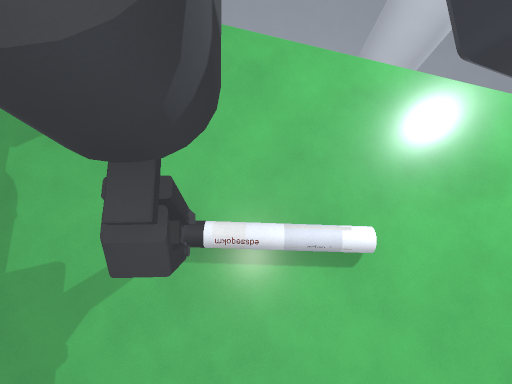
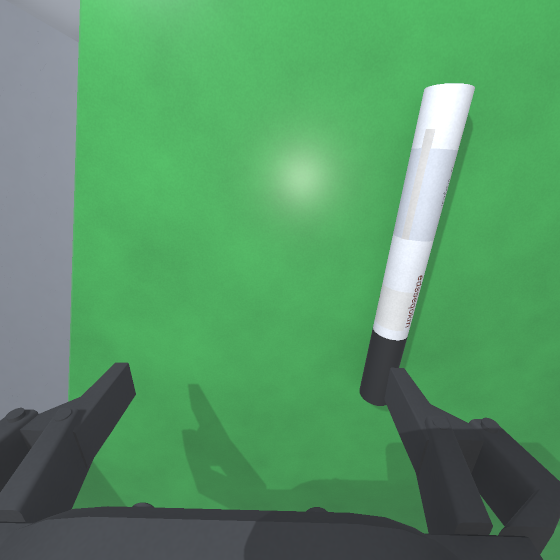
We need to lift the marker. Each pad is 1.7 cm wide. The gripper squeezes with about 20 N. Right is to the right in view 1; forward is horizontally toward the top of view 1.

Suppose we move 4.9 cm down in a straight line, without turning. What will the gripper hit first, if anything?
The marker
